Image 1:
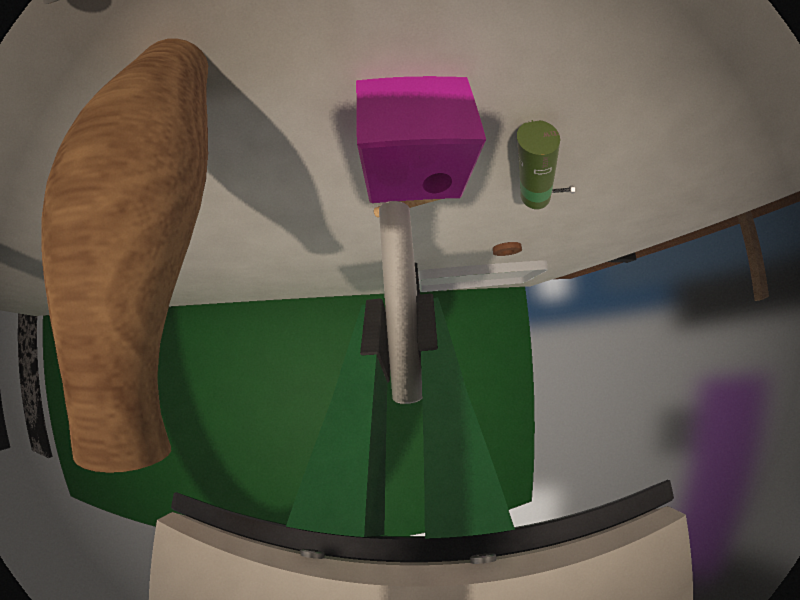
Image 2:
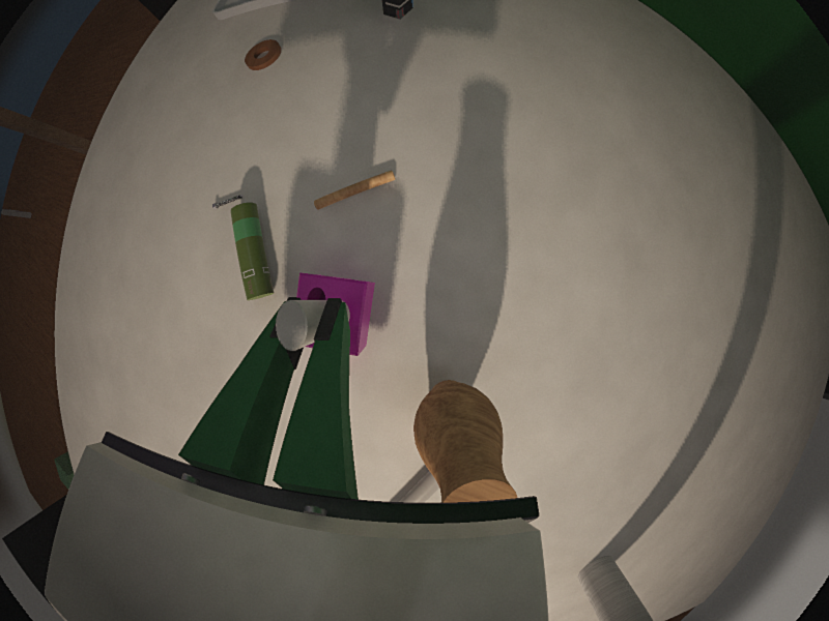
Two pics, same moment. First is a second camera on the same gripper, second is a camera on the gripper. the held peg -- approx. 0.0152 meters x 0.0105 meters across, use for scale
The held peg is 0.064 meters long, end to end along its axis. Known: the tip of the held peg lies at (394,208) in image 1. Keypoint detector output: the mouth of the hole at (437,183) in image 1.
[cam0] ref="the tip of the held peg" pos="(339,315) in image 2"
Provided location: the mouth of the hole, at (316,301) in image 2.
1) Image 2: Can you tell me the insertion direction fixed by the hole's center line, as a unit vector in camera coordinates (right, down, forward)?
[0.00, -0.08, 1.00]
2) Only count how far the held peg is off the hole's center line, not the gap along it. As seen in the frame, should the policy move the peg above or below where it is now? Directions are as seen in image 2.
Above
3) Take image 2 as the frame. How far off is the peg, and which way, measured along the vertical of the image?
10.0 mm toward the bottom
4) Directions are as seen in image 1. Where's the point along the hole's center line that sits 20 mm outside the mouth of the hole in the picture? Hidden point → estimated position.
(444,233)
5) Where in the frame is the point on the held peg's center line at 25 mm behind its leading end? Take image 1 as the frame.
(399,280)
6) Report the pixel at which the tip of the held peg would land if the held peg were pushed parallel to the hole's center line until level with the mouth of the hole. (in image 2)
(344,313)
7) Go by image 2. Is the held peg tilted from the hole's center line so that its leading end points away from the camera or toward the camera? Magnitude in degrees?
1 deg away
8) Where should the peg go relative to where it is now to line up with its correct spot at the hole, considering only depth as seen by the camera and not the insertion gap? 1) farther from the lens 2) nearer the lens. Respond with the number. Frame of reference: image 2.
1
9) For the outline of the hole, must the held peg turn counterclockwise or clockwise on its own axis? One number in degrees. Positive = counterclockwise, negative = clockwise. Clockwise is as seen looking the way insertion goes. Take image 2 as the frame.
-7
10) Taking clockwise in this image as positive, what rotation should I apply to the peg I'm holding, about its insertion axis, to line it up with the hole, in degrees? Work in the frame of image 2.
+7°
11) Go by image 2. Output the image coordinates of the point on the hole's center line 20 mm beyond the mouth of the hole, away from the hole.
(303,303)
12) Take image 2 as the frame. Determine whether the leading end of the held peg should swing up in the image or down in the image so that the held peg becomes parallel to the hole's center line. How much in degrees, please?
2 deg up
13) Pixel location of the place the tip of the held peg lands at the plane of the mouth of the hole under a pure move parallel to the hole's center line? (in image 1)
(391,181)
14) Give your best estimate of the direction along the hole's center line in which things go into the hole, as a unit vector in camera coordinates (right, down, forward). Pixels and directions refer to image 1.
[-0.08, -0.99, 0.12]
